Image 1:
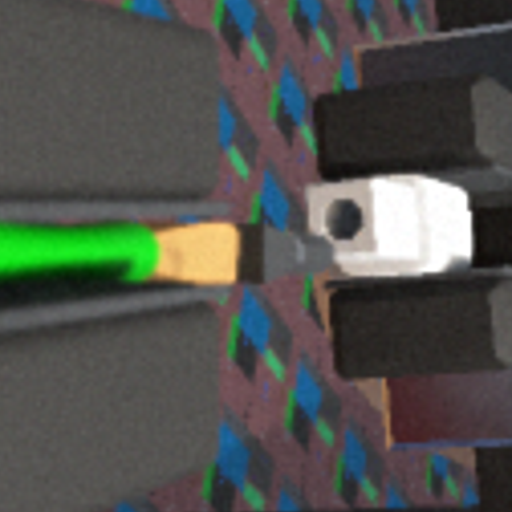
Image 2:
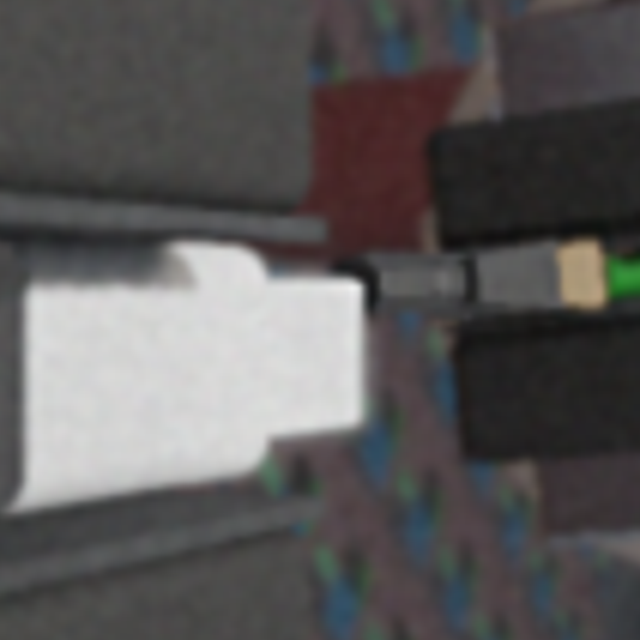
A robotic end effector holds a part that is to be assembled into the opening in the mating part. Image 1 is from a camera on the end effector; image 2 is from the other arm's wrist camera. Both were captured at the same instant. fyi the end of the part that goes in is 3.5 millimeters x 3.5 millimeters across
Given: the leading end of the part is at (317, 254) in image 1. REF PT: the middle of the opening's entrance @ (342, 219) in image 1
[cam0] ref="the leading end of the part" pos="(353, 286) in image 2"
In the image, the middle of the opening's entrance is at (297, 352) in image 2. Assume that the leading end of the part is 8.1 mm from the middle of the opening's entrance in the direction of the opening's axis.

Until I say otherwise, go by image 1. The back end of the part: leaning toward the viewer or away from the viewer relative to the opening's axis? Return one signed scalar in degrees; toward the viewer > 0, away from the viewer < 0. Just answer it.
0
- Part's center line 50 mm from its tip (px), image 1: (56, 252)
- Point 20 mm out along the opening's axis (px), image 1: (273, 209)
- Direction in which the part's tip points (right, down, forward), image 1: [0.37, 0.03, 0.93]
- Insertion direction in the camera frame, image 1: [0.36, 0.05, 0.93]
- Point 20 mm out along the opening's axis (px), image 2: (432, 344)
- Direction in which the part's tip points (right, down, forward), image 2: [-0.39, 0.02, -0.92]
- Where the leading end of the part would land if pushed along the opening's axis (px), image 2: (293, 286)
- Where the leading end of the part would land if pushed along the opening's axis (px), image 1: (342, 255)
